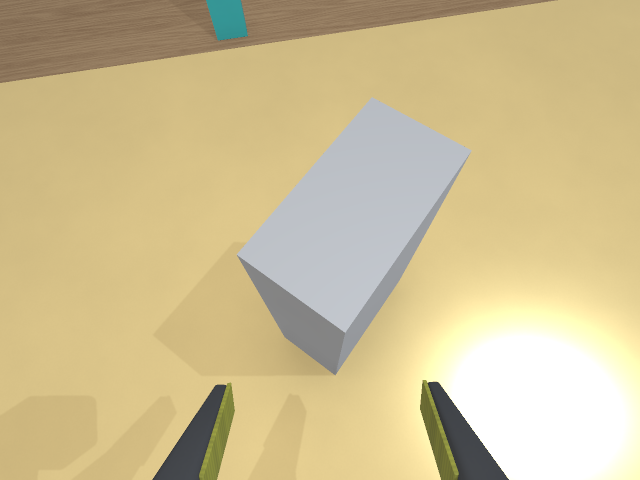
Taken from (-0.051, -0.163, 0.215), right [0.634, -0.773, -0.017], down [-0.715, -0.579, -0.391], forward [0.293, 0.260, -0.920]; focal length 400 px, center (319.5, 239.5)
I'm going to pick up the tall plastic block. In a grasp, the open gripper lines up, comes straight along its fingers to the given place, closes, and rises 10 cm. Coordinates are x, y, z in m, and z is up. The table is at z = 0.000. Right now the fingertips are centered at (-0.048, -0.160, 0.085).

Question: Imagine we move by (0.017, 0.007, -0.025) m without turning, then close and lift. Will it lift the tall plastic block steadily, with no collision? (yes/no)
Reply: no

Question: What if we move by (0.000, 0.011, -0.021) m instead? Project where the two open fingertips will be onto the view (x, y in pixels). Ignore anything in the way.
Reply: (224, 378) and (383, 376)

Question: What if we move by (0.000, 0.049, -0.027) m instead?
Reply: (159, 314) and (302, 312)
